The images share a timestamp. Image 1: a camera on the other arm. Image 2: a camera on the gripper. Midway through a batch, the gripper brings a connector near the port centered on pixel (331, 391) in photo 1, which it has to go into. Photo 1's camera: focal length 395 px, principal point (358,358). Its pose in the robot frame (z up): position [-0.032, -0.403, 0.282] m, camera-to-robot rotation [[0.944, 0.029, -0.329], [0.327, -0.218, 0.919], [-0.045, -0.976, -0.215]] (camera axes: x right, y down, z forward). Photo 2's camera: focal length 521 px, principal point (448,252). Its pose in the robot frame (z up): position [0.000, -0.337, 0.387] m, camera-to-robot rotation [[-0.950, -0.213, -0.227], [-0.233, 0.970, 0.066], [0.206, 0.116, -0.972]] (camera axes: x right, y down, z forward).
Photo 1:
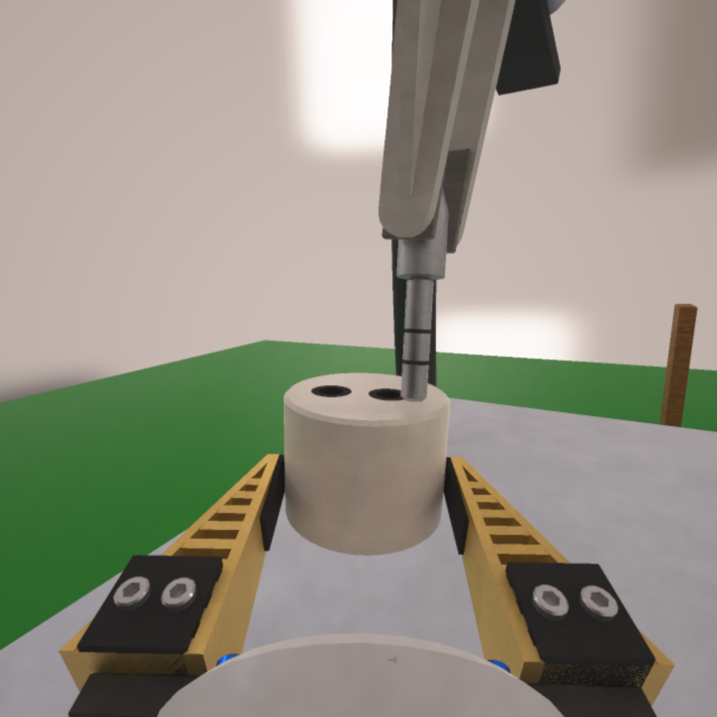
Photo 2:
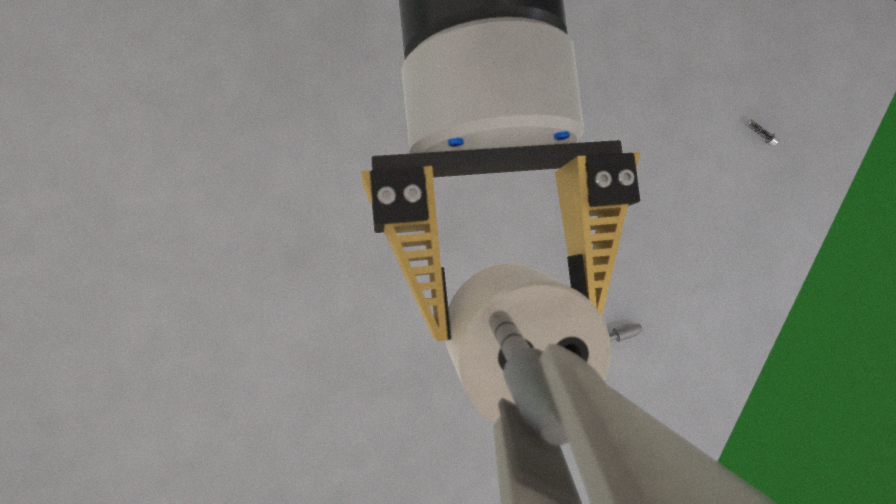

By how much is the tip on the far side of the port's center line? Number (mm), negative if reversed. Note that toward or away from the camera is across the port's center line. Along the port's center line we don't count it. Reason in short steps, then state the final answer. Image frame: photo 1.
Photo 1: tip at (413,400), port at (331,391)
Photo 2: tip at (498,319), port at (570,355)
Let g be the gap along the axis, d the offset away from photo 1's camera, and s the offset to the right in photo 1
s ≈ 21.7 mm
In photo 1 it looks -2.1 mm out along the axis: 0.96 g + 0.29 d - 0.03 s = -2.1
In photo 2 it looks 5.8 mm across the axis (down is positive): 0.71 d + 0.71 s = 5.8
Solving: g = 2.6 mm, d = -13.5 mm
Answer: -13.5
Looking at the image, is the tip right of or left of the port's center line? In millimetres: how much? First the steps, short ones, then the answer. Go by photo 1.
Tip at (413,400), port at (331,391)
Gap along the axis ≈ 2.5 mm
Pushed straight in, it lands at (412,409)
Its miss has a component of 81.8 px right
Scale that way ≈ 3.77 px/mm
Offset = 81.8 / 3.77 = 21.7 mm
Answer: 21.7 mm right
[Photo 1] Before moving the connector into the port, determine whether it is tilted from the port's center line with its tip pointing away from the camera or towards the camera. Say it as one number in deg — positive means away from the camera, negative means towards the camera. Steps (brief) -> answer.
If it were straight, the connector would be seen about 72° from end-on
It's seen about 80° from end-on
Its back end leans 80 - 72 = 8° away from the camera, so its tip points towards the camera
Answer: -8
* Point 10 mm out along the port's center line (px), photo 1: (331,356)
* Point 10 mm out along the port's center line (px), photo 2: (583,367)
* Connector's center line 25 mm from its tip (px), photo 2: (522,360)
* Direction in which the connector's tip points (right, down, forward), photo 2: [-0.13, -0.26, 0.96]
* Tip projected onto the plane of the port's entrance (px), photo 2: (496,317)
